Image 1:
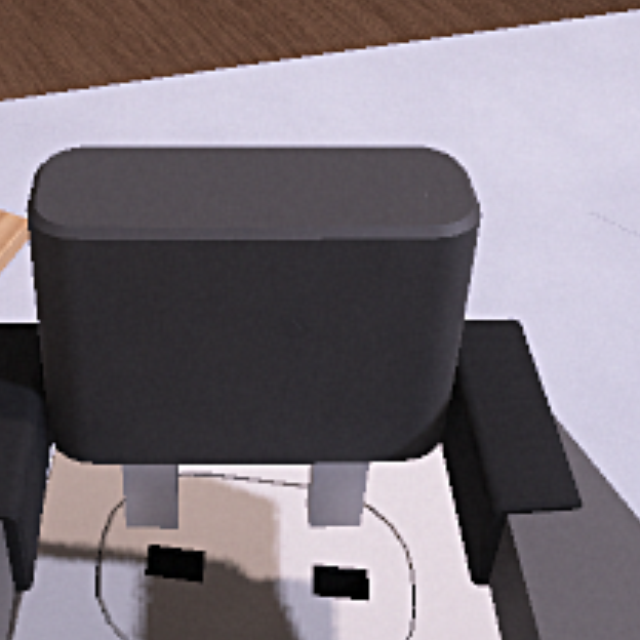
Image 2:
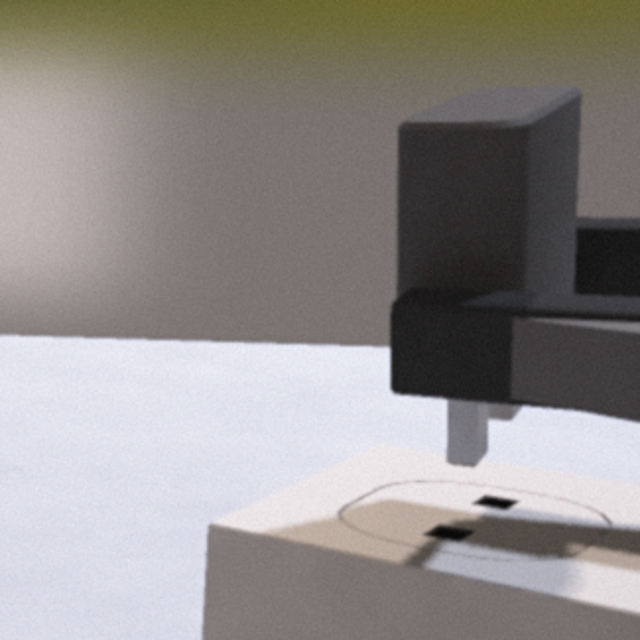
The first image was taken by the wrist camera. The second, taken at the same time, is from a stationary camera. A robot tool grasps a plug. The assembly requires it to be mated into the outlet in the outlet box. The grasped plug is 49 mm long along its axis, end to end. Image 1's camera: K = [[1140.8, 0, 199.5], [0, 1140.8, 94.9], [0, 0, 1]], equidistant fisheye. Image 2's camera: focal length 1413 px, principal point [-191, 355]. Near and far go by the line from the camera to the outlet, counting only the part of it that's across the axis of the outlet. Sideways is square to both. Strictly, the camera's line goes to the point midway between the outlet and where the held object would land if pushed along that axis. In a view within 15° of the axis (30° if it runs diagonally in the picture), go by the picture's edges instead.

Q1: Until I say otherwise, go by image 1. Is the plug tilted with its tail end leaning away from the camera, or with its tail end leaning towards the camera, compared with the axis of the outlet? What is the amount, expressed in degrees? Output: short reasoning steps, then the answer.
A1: If it were straight, the plug would be seen about 40° from end-on
It's seen about 41° from end-on
Its tail end leans 41 - 40 = 1° away from the camera, so its lower end points towards the camera
So: Away, 1°
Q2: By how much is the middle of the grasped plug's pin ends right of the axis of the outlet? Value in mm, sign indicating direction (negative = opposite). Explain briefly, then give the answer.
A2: Lower end at [243, 518], outlet at [258, 573]
Gap along the axis ≈ 13.4 mm
Pushed straight in, it lands at [228, 581]
Its miss has a component of 27.7 px left
Scale that way ≈ 7.64 px/mm
Offset = 27.7 / 7.64 = 3.6 mm
So: -3.6
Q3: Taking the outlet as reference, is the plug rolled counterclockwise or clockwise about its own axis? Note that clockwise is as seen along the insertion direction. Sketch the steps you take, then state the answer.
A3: Across its lower end, its midline runs from [126, 518] to [358, 516]
Matched to the outlet, that would run from [127, 512] to [359, 522]
So it's rolled about 4° counterclockwise
So: Counterclockwise
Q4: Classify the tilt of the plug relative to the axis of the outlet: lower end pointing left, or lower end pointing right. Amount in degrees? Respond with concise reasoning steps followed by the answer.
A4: Lower end at [243, 518]
30 mm back along its center line: [249, 333]
If it were straight, that would be at [284, 340]
The difference has a component of 35.4 px left
At about 9.5 px/mm, that's 35.4 / 9.5 = 3.7 mm
Its tail end leans asin(3.7 / 30) = 7° that way, so its lower end points right
So: Right, 7°
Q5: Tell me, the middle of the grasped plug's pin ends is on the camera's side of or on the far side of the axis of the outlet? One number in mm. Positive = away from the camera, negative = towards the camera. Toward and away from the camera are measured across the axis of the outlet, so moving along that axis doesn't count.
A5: -2.4
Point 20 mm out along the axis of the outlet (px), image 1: [284, 476]
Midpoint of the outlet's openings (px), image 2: [473, 517]
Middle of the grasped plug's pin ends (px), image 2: [485, 437]
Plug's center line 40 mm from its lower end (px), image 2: [492, 165]
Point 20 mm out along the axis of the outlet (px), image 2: [484, 387]
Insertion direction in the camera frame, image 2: [0.00, 0.98, 0.17]
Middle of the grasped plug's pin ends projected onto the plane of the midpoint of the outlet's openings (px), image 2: [477, 525]
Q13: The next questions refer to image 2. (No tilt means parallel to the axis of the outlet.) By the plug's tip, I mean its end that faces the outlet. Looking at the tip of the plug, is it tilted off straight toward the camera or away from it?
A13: Away
